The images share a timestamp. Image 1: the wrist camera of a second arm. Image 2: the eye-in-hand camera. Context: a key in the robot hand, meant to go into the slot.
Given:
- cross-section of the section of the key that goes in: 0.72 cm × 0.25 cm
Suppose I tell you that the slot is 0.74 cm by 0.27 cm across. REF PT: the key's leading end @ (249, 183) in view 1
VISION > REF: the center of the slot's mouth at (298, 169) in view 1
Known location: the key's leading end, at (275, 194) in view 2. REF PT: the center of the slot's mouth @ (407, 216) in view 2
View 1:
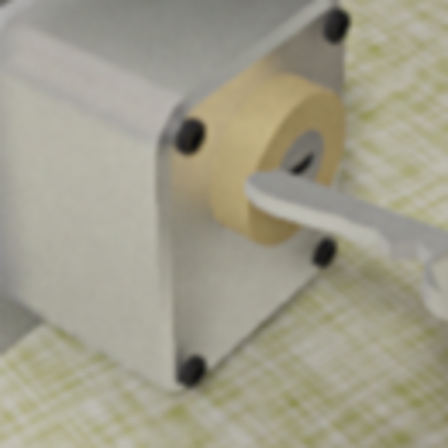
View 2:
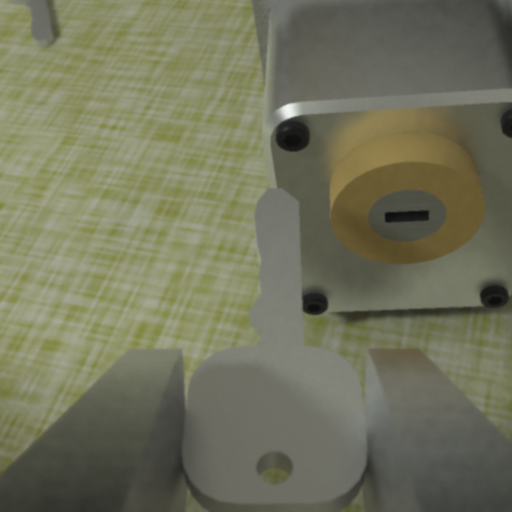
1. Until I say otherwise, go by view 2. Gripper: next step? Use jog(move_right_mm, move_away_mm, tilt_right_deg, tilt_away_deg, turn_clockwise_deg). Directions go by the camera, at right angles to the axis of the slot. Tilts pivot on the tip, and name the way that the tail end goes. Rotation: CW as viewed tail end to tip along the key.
jog(21.2, 13.1, -2, 5, -6)
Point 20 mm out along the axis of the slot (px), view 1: (408, 221)
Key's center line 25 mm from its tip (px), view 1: (405, 240)
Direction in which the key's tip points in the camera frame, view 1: [-0.82, -0.29, 0.50]
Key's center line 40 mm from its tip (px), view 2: (274, 419)
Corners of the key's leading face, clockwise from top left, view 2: (268, 188), (282, 188), (282, 200), (268, 200)
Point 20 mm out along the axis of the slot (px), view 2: (417, 313)
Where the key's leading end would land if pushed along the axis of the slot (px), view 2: (276, 166)
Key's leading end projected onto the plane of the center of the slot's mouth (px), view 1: (214, 166)
